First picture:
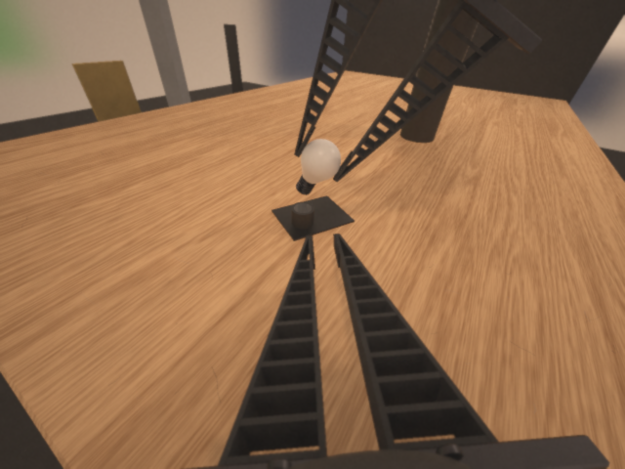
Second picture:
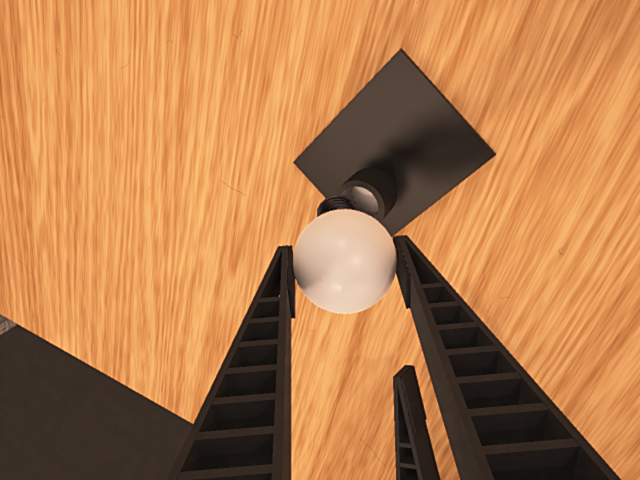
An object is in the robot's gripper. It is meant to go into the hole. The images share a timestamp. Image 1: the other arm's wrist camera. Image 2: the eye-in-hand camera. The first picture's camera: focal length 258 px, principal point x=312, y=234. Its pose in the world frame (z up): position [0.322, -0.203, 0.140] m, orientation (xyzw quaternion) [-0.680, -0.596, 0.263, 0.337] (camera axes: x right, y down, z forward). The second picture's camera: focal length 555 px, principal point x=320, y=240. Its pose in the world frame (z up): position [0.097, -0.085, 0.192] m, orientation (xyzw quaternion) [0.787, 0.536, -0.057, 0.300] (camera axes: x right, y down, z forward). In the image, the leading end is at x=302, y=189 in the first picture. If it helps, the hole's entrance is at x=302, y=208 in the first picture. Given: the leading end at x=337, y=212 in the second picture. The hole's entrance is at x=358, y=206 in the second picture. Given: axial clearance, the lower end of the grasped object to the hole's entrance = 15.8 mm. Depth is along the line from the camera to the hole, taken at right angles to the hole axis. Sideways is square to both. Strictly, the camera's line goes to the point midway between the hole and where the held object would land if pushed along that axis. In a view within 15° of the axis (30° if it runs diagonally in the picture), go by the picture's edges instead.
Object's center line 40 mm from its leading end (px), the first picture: x=326, y=151
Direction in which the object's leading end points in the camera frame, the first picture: [-0.45, 0.56, 0.70]
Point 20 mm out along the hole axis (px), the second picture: x=337, y=228
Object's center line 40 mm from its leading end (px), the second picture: x=347, y=277
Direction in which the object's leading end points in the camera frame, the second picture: [-0.04, -0.49, 0.87]
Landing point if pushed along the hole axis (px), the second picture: x=354, y=196
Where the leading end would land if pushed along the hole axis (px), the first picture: x=302, y=205
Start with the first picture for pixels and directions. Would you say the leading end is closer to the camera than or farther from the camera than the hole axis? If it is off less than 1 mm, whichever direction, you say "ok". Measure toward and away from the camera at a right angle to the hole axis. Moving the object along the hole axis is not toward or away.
Farther
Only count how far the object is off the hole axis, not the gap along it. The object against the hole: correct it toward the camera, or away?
toward the camera
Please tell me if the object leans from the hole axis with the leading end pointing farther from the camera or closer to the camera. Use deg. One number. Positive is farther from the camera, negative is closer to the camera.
12
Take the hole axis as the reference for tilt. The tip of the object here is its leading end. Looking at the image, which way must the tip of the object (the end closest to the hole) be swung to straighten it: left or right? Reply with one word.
right
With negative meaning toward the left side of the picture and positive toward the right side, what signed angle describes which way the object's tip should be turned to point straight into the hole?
+24°
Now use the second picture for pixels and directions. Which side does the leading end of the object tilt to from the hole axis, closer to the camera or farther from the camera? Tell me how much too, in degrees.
Farther, 16 degrees
